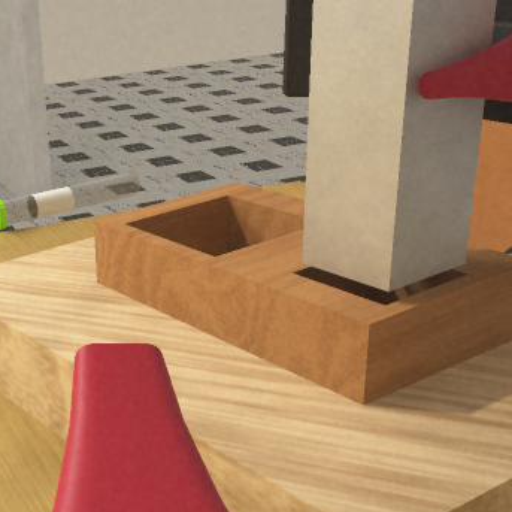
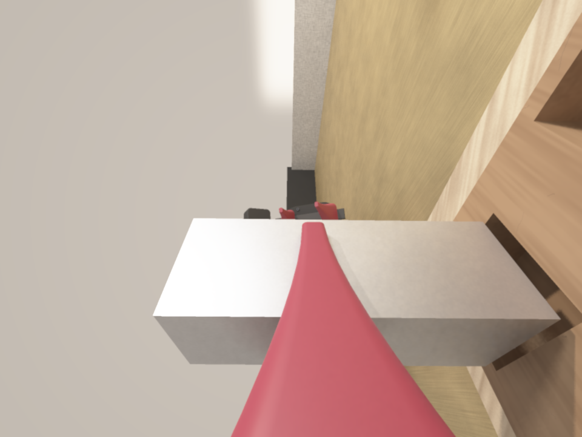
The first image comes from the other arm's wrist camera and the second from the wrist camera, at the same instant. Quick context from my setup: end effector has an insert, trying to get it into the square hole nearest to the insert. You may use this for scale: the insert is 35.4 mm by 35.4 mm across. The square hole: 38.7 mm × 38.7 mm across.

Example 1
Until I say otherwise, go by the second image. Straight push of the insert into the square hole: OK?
Yes. It's lined up and straight, so slide it straight in.
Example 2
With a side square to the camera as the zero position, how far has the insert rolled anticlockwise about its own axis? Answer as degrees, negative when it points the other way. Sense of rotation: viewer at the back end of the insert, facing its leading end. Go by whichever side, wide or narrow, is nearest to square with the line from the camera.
31.0
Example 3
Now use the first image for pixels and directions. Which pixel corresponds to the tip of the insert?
[382, 263]
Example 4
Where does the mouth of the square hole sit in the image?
[378, 273]
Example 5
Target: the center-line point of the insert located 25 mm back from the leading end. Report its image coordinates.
[388, 188]
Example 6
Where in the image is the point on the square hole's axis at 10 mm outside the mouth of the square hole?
[380, 244]
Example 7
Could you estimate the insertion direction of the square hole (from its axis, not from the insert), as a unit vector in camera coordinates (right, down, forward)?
[0.08, 0.90, 0.43]
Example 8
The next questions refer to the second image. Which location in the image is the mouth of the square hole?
[494, 291]
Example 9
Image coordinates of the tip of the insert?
[483, 293]
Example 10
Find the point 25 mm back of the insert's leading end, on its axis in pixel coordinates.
[412, 292]
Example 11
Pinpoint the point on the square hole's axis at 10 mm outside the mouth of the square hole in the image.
[466, 290]
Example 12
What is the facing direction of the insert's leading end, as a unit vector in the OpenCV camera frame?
[1.00, 0.01, 0.01]
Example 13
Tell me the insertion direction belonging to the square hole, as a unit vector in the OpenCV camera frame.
[1.00, 0.01, 0.01]
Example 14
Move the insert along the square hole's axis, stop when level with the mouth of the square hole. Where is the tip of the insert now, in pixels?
[494, 293]
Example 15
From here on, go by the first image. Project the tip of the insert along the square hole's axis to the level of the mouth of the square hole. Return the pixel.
[381, 273]
